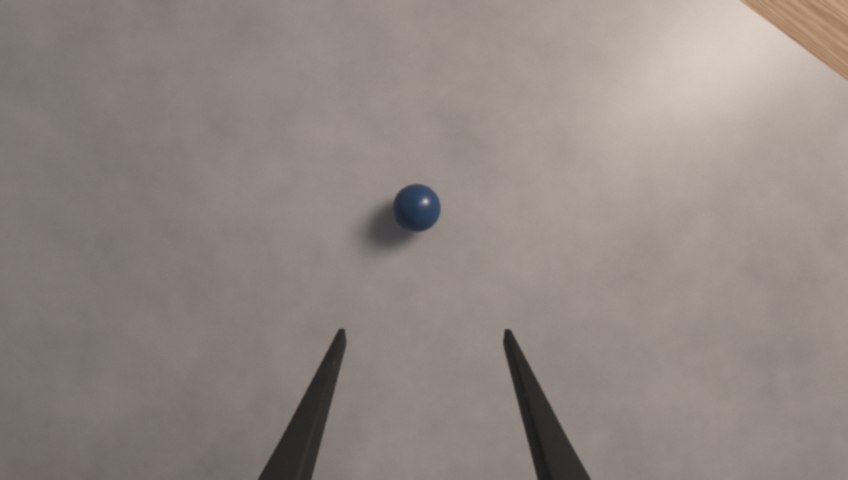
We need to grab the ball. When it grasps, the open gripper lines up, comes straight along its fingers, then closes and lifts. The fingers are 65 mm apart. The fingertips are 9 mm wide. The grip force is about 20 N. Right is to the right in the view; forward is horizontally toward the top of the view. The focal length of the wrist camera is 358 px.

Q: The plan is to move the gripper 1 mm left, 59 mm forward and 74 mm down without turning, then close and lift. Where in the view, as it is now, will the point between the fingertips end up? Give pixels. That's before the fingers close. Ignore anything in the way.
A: (422, 210)

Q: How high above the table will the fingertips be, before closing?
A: 17 mm

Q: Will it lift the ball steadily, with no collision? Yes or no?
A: Yes
